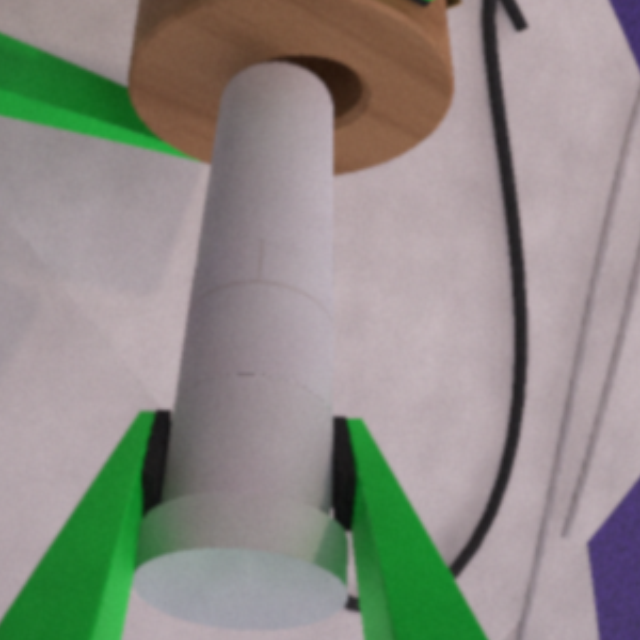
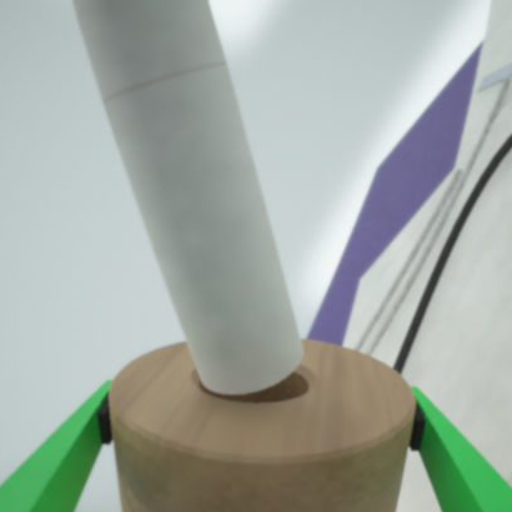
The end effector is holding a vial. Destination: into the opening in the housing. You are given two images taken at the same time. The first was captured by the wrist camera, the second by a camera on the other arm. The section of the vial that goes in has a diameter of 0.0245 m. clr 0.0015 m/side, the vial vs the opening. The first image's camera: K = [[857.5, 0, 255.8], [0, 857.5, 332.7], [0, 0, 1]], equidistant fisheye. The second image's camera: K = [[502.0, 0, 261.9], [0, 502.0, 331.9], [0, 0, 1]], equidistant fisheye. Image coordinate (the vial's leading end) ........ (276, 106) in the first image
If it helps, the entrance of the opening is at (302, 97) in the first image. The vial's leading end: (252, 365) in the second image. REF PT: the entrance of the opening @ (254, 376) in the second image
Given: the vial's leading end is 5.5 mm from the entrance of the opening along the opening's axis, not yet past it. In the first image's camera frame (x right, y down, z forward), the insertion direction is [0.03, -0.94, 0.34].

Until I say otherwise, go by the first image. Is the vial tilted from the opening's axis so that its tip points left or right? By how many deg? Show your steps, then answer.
Tip at (276, 106)
50 mm back along its center line: (264, 269)
If it were straight, that would be at (270, 319)
The difference has a component of 5.5 px left
At about 5.39 px/mm, that's 5.5 / 5.39 = 1.0 mm
Its back end leans asin(1.0 / 50) = 1° that way, so its tip points right
Answer: right, 1°
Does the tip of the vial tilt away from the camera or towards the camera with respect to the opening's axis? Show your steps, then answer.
If it were straight, the vial would be seen about 55° from end-on
It's seen about 35° from end-on
Its back end leans 55 - 35 = 20° towards the camera, so its tip points away from the camera
Answer: away
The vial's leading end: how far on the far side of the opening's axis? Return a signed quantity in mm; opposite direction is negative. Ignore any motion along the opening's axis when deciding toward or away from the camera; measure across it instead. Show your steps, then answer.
The first image: tip at (276, 106), opening at (302, 97)
The second image: tip at (252, 365), opening at (254, 376)
Let g be the gap along the axis, d the offset away from the first image's camera, and s the offset to the right in the first image
s ≈ -5.7 mm
In the first image it looks 2.2 mm out along the axis: 0.81 g + 0.58 d + 0.01 s = 2.2
In the second image it looks -0.5 mm across the axis (right is positive): 0.86 d - 0.51 s = -0.5
Solving: g = 5.6 mm, d = -4.0 mm
Answer: -4.0
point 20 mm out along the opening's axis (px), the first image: (301, 172)
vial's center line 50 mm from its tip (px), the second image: (185, 151)
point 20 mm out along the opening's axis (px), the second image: (256, 297)
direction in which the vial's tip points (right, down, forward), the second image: [0.25, 0.85, 0.46]
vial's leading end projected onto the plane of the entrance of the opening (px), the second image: (251, 387)
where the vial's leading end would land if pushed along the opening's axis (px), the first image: (277, 86)
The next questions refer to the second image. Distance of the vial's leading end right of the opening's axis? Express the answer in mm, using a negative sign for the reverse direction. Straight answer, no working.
-0.5
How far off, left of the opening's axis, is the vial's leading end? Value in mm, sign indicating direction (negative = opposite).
0.5
